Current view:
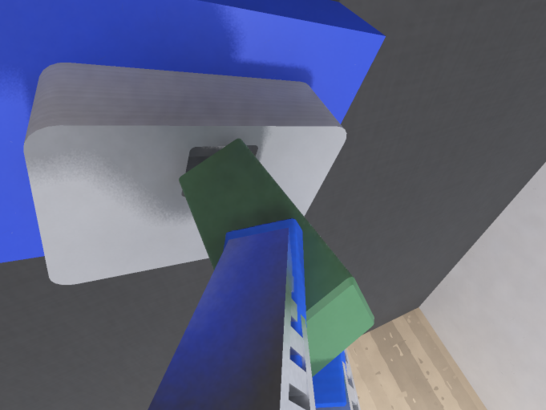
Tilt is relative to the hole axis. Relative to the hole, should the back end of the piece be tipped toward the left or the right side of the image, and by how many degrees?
Toward the left side, 6.7 degrees

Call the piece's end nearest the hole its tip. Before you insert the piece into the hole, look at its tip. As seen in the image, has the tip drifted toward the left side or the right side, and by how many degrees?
The left side, 6.7 degrees

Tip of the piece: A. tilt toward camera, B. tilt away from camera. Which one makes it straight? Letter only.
A

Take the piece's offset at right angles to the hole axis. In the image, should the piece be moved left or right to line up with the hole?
Left

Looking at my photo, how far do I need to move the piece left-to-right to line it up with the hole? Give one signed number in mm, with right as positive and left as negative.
-1 mm

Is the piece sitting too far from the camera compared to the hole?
No

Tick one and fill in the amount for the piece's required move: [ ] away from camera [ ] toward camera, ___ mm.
Away from camera, 3 mm

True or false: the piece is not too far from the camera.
True
